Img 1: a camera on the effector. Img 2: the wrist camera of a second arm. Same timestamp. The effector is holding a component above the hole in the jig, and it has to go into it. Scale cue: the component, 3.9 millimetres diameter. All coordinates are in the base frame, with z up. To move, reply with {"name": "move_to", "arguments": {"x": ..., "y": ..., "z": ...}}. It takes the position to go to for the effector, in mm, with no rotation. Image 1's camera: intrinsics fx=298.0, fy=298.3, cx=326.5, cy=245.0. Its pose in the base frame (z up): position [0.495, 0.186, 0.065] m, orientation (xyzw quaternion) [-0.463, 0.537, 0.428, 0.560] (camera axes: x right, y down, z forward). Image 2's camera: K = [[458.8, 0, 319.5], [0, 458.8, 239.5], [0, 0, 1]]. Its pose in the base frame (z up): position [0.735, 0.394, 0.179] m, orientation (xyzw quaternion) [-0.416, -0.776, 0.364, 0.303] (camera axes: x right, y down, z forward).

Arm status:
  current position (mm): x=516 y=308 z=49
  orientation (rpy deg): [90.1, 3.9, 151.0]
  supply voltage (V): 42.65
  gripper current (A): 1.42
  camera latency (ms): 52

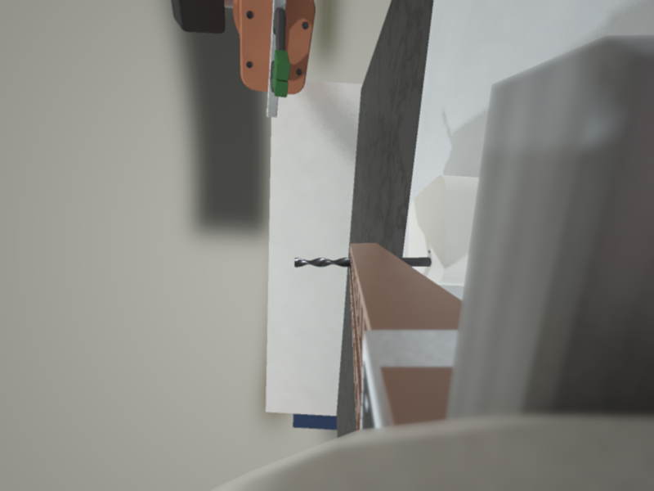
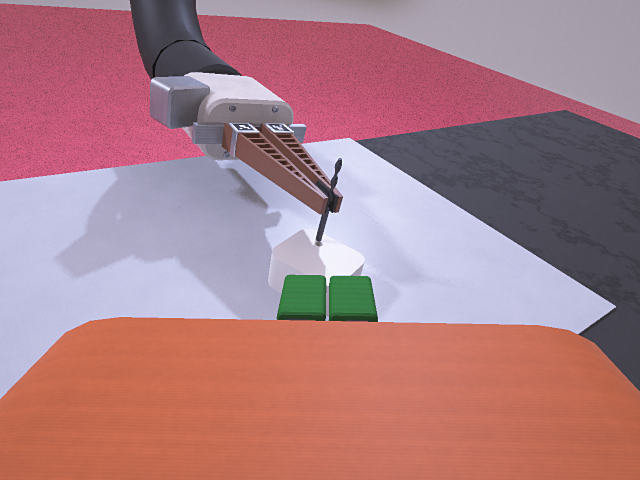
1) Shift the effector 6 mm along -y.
{"name": "move_to", "arguments": {"x": 516, "y": 302, "z": 49}}
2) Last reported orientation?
[90.1, 3.9, 151.0]
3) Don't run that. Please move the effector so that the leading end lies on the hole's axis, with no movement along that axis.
{"name": "move_to", "arguments": {"x": 519, "y": 310, "z": 49}}
